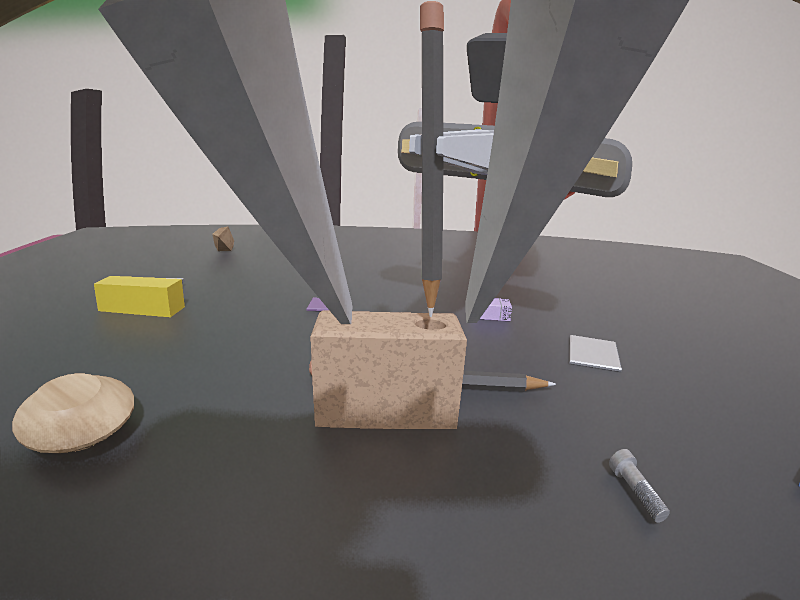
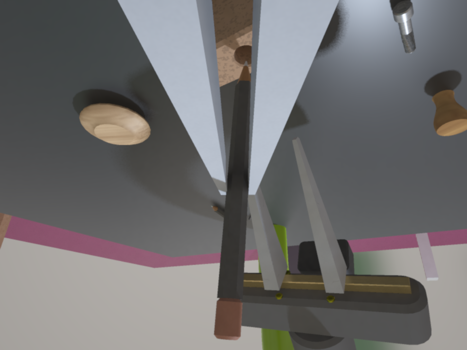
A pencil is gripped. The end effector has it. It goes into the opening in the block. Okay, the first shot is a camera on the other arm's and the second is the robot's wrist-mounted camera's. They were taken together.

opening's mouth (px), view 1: (430, 323)
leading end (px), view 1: (430, 316)
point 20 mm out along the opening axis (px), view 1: (434, 272)
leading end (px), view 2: (246, 61)
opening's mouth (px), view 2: (246, 56)
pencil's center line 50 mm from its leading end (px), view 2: (239, 153)
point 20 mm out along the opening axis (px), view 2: (246, 89)
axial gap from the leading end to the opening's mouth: 2.8 mm
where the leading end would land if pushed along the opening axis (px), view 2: (246, 57)
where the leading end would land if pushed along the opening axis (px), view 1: (430, 323)
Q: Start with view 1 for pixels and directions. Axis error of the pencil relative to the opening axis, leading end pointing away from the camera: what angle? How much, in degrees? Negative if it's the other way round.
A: -1
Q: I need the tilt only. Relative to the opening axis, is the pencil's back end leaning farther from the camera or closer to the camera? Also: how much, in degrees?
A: farther, 1°
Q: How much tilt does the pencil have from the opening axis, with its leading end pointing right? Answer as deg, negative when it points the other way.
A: +3
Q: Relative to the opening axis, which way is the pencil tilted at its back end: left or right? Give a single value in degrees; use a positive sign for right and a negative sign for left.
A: -3
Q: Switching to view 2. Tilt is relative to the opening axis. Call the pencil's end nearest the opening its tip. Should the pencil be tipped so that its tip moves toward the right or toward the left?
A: Its tip should move toward the left.
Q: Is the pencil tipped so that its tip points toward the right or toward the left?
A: Its tip points toward the right.
